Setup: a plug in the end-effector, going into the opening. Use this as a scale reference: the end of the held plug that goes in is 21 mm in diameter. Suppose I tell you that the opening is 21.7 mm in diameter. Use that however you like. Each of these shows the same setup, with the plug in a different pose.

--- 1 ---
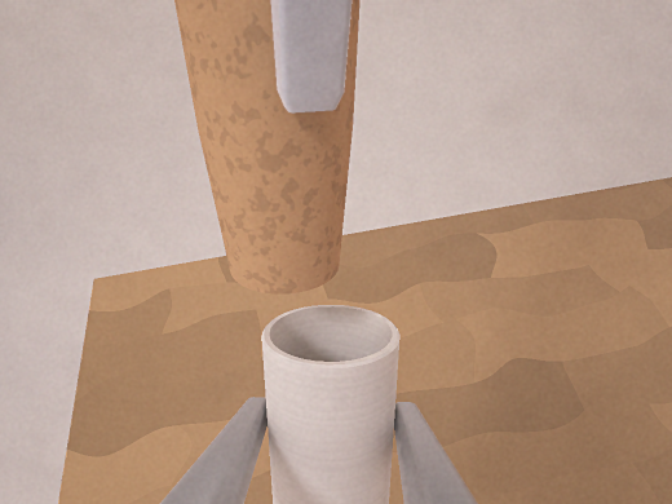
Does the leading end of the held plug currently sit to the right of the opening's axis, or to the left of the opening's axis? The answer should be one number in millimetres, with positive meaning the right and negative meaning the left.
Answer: -7.5
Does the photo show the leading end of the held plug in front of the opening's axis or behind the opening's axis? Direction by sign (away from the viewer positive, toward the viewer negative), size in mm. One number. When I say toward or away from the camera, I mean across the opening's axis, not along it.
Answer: -1.5
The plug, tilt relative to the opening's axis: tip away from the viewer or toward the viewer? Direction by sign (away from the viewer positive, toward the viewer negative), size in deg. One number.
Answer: 11
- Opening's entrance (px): (330, 330)
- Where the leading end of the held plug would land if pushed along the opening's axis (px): (287, 335)
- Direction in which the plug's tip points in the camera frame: [0.01, 0.82, 0.57]

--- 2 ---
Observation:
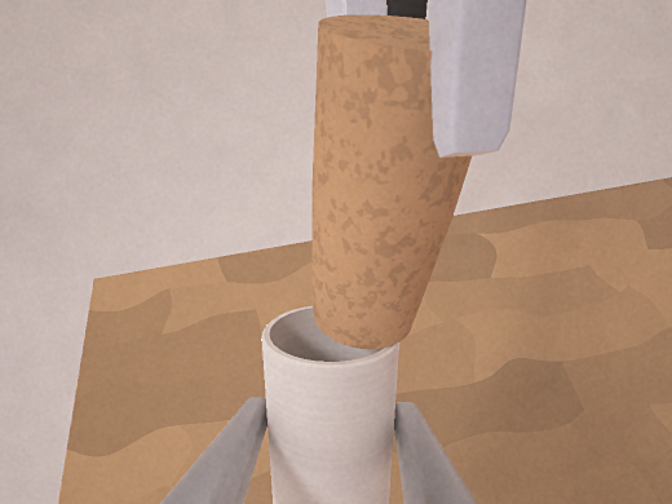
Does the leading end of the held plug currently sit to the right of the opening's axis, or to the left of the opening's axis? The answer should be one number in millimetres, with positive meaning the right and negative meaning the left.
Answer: 5.6
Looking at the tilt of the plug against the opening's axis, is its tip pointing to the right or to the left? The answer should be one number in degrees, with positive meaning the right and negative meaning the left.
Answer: -6
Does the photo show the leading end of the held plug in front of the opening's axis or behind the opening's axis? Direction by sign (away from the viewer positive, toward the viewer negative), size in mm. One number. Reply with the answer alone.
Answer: 1.5
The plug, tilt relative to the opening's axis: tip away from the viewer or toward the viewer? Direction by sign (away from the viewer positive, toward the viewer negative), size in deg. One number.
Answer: 15
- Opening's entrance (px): (330, 330)
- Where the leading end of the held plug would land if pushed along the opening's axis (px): (362, 327)
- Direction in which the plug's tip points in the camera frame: [-0.07, 0.77, 0.64]

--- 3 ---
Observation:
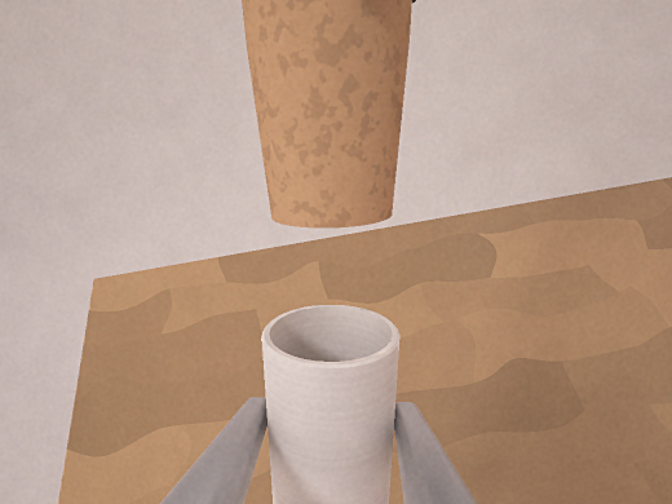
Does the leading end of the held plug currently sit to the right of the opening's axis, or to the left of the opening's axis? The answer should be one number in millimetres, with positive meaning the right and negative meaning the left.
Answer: 0.2
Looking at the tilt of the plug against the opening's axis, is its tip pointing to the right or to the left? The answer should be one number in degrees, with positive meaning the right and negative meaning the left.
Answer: 1
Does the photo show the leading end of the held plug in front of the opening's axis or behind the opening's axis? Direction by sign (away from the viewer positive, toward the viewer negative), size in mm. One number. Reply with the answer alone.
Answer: -5.7
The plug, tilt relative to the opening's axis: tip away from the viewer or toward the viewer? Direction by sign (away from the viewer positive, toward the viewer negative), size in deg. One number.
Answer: -1
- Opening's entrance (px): (330, 330)
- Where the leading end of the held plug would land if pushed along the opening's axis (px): (331, 346)
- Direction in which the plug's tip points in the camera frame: [0.03, 0.92, 0.38]
